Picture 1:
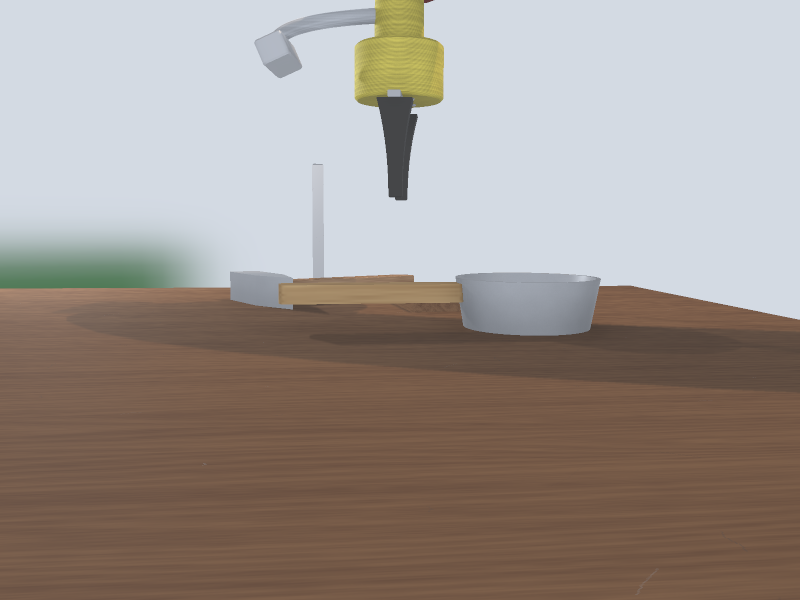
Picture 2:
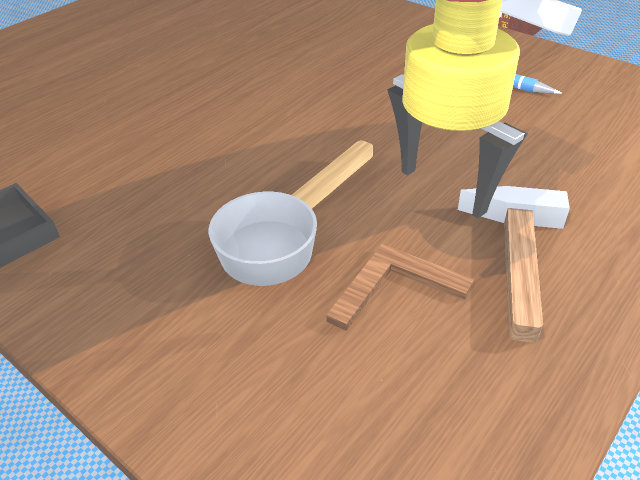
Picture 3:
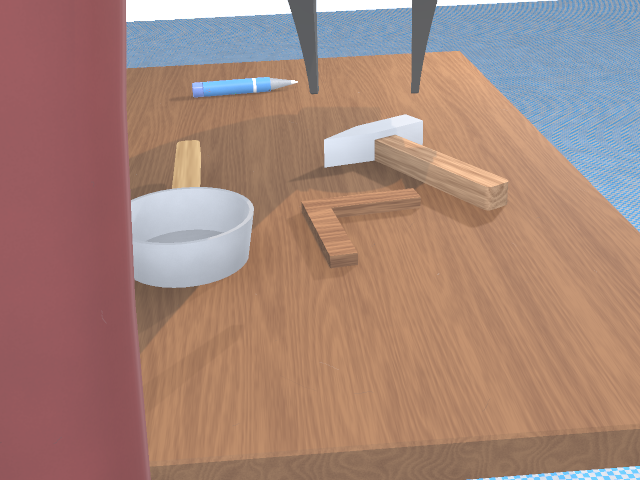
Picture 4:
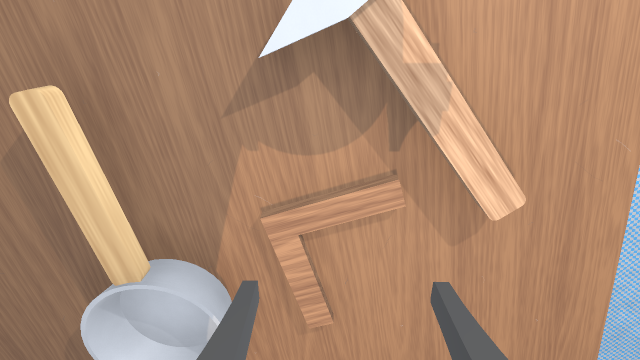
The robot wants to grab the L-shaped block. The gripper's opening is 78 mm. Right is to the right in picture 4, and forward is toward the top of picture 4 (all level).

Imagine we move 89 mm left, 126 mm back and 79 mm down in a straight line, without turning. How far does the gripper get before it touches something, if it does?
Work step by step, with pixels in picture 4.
Path of the gripper's tip: (344, 290) to (225, 342)
Height above the table: 103 mm to 24 mm
Nothing is in the way.
Answer: All the way
